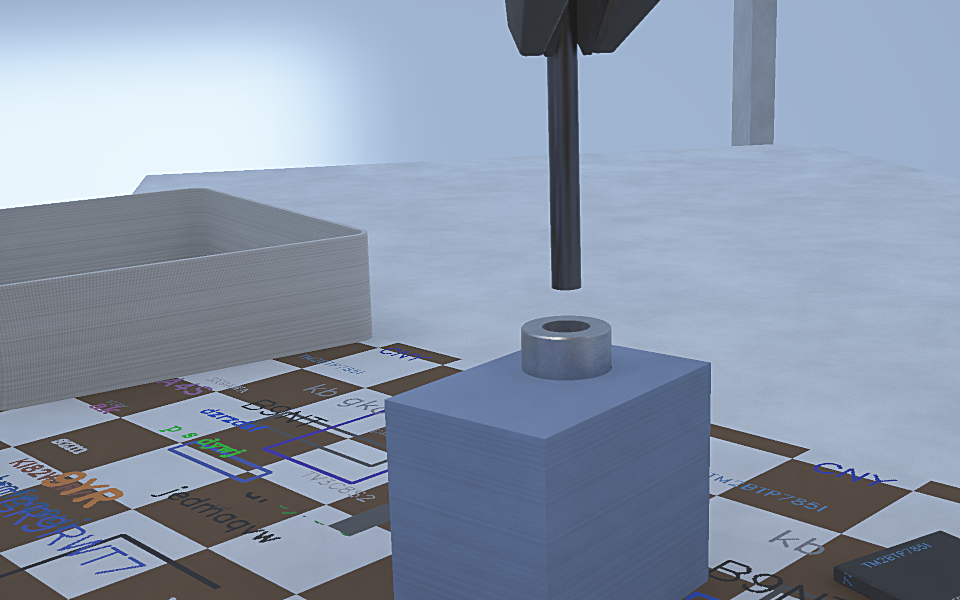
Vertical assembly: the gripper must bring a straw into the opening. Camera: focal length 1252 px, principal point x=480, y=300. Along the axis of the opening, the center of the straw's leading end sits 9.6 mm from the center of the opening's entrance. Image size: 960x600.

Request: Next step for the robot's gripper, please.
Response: Shift the straw 1.9 mm toward the viewer. Then guide it straight in.
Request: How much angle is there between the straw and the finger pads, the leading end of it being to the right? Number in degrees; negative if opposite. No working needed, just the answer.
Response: +0.5
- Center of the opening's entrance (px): x=566, y=326
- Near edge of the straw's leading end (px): x=566, y=290
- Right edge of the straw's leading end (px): x=581, y=286
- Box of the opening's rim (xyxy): [541, 320, 590, 332]
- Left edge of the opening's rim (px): x=541, y=326
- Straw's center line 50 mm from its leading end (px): x=562, y=84
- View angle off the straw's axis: 77.0°
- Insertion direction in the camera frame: [0.03, 0.97, 0.23]
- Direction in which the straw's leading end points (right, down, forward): [0.03, 0.97, 0.23]
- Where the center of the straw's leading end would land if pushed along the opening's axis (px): x=567, y=324
